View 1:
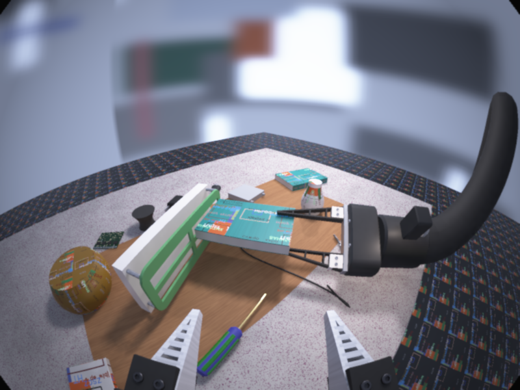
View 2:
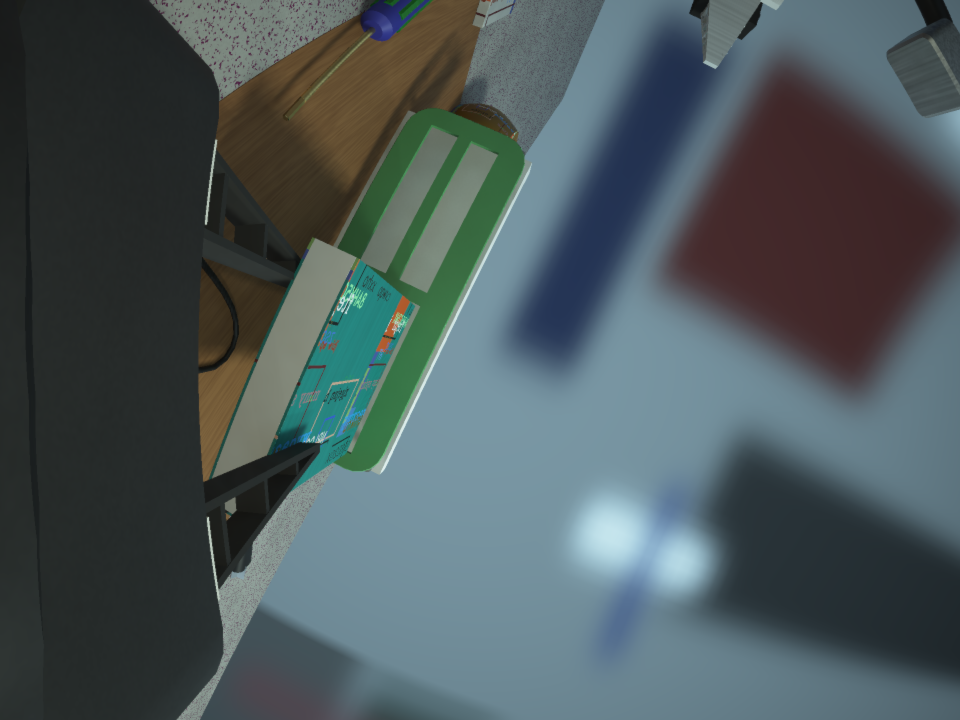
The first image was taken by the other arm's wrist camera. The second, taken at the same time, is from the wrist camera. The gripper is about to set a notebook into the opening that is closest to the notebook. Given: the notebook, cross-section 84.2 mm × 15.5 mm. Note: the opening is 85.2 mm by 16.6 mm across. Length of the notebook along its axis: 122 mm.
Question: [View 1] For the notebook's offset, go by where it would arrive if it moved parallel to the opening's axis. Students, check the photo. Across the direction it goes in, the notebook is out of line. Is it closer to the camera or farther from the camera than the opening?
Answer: Farther
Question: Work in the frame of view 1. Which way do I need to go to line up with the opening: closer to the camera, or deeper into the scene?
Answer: Closer to the camera.
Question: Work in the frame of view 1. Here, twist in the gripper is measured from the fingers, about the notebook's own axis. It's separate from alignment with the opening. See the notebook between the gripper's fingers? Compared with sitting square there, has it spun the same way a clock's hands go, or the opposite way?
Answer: It has spun the same way as a clock's hands, by 26°.
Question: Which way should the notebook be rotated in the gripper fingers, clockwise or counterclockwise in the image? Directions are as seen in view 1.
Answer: Counterclockwise
